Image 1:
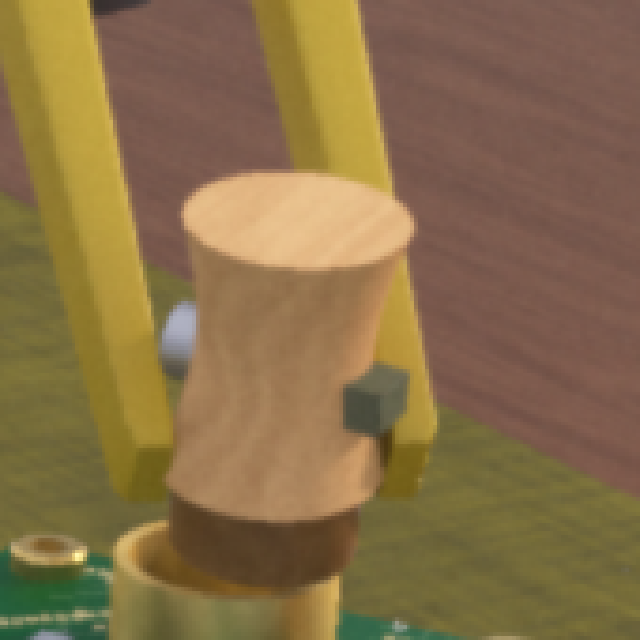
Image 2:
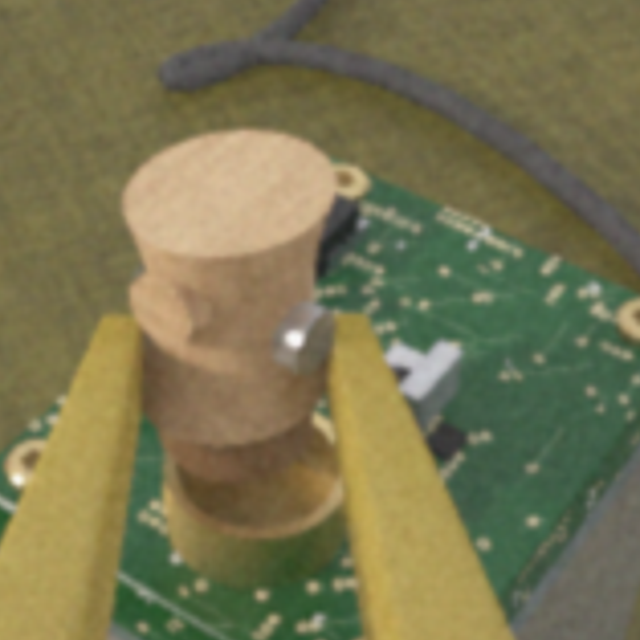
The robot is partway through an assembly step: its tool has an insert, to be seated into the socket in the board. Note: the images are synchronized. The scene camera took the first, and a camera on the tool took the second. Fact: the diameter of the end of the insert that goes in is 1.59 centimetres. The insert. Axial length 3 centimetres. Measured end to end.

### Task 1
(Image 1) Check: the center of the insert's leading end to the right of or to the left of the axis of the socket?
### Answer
Right
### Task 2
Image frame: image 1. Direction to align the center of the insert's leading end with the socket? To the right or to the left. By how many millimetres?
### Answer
Left, 2.7 mm
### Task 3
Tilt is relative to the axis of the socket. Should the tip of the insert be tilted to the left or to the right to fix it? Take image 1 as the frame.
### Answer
The tip should be tilted to the right.
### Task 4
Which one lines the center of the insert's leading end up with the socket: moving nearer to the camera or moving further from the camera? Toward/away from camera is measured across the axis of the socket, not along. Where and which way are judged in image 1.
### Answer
Further
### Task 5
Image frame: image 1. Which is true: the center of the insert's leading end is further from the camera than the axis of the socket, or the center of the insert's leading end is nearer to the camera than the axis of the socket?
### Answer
Nearer
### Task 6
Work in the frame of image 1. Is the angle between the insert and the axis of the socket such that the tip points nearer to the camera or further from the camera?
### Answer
Further
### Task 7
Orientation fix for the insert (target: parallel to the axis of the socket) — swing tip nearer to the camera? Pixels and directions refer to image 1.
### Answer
Yes
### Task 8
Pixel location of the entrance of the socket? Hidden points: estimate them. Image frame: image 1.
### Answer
[227, 558]
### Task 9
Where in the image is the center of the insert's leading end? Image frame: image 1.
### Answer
[260, 547]
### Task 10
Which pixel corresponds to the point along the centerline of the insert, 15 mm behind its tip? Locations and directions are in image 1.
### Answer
[279, 384]
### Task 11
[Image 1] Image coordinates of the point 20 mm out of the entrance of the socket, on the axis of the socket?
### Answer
[242, 333]
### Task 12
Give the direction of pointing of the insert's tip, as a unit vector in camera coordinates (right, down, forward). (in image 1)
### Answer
[-0.10, 0.93, 0.35]
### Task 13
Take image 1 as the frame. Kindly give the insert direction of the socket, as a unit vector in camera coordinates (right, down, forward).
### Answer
[-0.06, 0.96, 0.26]
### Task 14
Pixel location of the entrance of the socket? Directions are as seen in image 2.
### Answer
[257, 465]
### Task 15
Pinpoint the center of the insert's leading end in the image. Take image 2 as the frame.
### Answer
[236, 431]
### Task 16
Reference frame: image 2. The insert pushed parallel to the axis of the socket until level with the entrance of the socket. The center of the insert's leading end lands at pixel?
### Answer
[236, 444]
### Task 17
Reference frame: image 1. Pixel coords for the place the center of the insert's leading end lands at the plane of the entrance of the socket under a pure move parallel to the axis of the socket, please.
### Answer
[259, 570]
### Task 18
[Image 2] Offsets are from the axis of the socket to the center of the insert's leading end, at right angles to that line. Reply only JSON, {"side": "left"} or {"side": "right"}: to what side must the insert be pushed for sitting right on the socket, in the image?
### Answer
{"side": "right"}
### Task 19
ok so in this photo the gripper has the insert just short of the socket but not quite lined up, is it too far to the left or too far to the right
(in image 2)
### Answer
too far to the left
